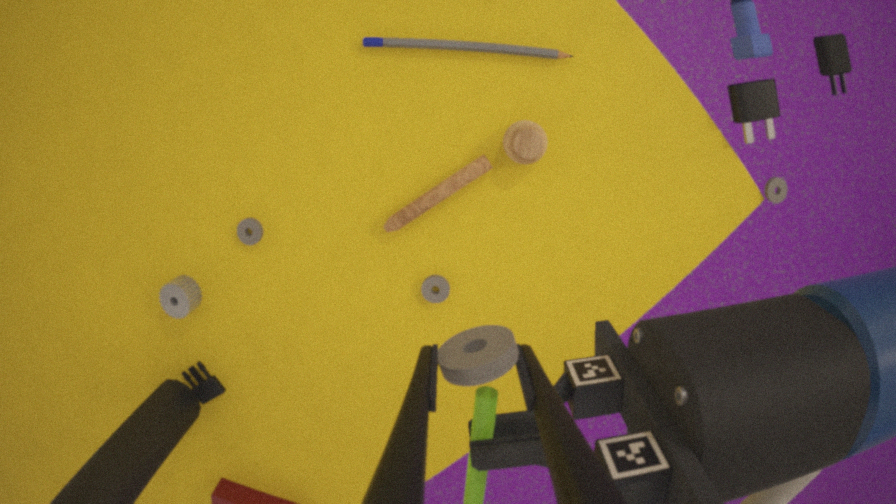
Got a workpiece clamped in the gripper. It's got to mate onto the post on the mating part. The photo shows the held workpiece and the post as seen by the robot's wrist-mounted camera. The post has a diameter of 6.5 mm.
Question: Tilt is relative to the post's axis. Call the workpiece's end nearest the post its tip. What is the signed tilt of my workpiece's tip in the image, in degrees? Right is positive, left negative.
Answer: 20.1°
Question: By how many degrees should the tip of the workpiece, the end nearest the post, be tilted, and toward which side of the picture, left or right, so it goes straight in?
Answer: 20.1° to the left
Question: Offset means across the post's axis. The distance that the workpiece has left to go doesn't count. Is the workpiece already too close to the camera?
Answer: No
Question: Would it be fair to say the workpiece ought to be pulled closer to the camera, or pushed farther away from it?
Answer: pulled
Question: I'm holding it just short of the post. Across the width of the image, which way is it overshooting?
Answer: To the left.
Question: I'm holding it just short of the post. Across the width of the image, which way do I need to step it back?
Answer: To the right.
